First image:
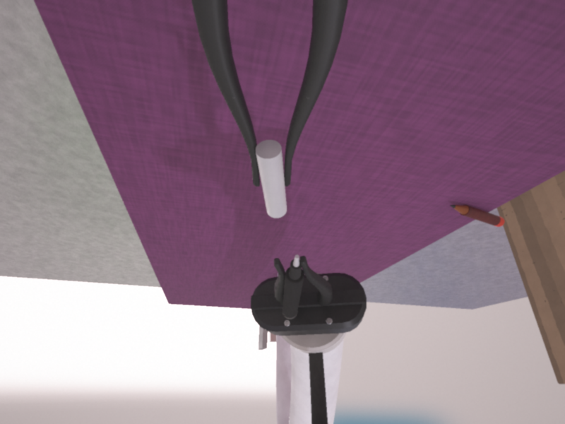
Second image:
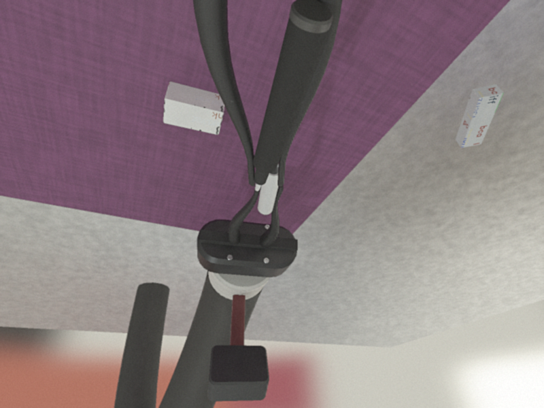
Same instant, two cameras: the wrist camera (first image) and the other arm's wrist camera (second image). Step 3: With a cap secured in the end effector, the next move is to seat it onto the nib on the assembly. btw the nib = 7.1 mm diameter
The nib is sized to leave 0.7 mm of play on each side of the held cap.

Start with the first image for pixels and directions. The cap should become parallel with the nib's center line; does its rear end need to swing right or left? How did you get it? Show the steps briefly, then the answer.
Leading end at [276, 209]
30 mm back along its center line: [271, 173]
If it were straight, that would be at [277, 171]
The difference has a component of 5.2 px left
At about 2.17 px/mm, that's 5.2 / 2.17 = 2.4 mm
Its rear end leans asin(2.4 / 30) = 5° that way, so its leading end points right
Answer: right

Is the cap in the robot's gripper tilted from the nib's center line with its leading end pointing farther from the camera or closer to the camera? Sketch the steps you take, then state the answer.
If it were straight, the cap would be seen about 36° from end-on
It's seen about 34° from end-on
Its rear end leans 36 - 34 = 2° closer to the camera, so its leading end points farther from the camera
Answer: farther

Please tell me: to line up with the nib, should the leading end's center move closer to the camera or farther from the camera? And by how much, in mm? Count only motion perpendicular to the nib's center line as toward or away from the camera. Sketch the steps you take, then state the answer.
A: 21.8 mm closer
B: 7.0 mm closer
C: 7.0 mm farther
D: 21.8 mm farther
The first image: leading end at [276, 209], nib at [297, 256]
The second image: leading end at [273, 168], nib at [257, 189]
Let g be the gap along the axis, d the offset away from the first image's camera, and s the offset to the right in the first image
s ≈ -12.4 mm
In the first image it looks 23.3 mm out along the axis: 0.46 g + 0.88 d + 0.07 s = 23.3
In the second image it looks -14.5 mm out along the axis: 0.55 g - 0.8 d + 0.25 s = -14.5
Solving: g = 10.9 mm, d = 21.8 mm
Answer: A
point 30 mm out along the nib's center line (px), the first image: [301, 225]
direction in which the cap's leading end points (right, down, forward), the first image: [0.06, 0.54, 0.84]
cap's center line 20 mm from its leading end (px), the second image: [269, 187]
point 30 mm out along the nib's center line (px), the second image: [249, 214]
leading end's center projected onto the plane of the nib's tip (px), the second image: [277, 157]
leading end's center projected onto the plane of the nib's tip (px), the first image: [276, 221]
